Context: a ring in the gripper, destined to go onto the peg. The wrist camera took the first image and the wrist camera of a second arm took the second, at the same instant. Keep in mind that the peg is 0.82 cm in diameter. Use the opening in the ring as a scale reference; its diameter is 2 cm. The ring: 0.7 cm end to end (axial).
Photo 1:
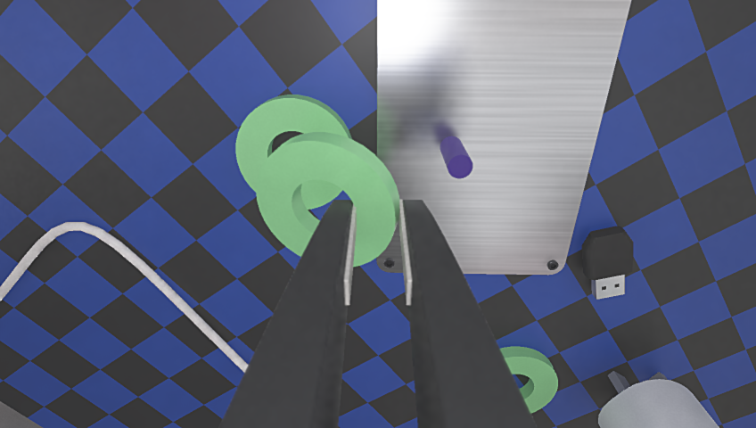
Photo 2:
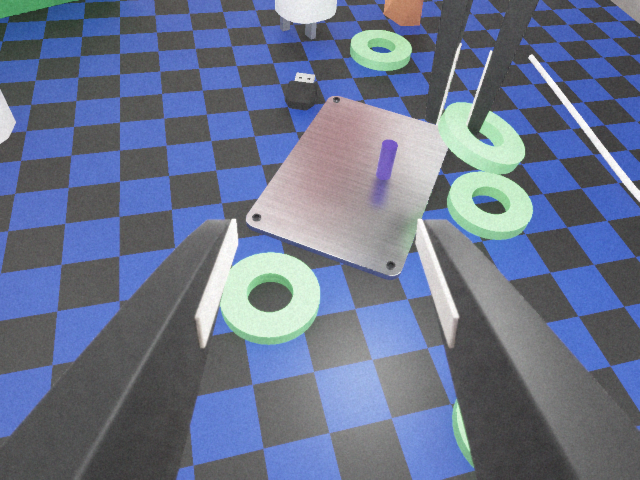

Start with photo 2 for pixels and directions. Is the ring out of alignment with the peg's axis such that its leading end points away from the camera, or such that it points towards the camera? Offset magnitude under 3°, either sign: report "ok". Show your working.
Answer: Leading end at (477, 142)
10 mm back along its center line: (489, 126)
If it were straight, that would be at (484, 125)
The difference has a component of 1.2 px away from the camera
At about 1.26 px/mm, that's 1.2 / 1.26 = 1.0 mm
Its tail end leans asin(1.0 / 10) = 6° that way, so its leading end points towards the camera
So: towards

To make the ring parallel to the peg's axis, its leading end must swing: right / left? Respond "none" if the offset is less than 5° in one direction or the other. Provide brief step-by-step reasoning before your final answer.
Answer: Leading end at (477, 142)
10 mm back along its center line: (489, 126)
If it were straight, that would be at (484, 125)
The difference has a component of 5.5 px right
At about 2.19 px/mm, that's 5.5 / 2.19 = 2.5 mm
Its tail end leans asin(2.5 / 10) = 14° that way, so its leading end points left
So: right

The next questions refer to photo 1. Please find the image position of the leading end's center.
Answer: (331, 198)

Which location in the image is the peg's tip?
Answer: (460, 166)

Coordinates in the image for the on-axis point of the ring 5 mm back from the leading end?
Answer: (325, 207)

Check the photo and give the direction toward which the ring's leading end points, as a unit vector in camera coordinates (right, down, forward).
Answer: [0.26, -0.53, 0.81]

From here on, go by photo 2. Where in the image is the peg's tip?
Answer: (389, 144)

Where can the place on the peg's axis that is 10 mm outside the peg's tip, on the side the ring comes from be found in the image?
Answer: (393, 128)

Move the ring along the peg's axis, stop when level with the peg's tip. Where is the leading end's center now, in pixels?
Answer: (470, 161)

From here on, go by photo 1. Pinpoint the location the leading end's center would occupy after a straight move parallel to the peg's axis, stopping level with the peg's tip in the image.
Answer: (335, 183)

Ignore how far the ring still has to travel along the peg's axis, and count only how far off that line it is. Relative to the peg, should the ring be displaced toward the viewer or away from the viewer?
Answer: Toward the viewer

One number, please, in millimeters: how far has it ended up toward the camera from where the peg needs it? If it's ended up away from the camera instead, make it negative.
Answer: -2.5 mm

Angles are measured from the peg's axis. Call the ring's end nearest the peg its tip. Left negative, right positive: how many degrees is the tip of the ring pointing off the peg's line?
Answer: 15°

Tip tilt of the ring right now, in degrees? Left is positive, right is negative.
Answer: -15°
